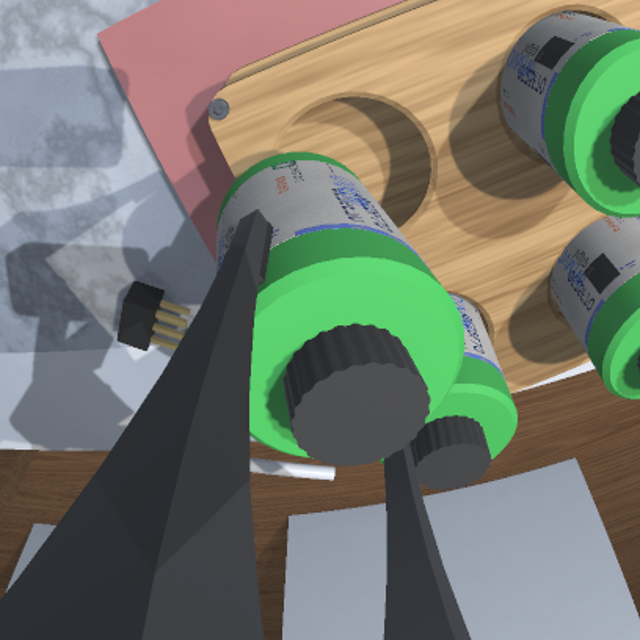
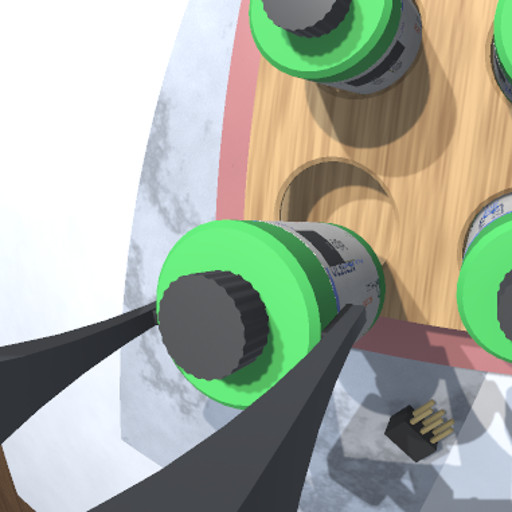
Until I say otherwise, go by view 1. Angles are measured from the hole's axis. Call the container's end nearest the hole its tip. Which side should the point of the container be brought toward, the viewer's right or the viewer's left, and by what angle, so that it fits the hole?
The viewer's right, 10°
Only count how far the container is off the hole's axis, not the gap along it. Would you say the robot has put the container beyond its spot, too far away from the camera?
Yes
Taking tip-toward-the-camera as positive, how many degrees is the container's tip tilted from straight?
-5 degrees
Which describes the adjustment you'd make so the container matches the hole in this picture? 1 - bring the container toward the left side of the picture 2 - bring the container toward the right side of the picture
2
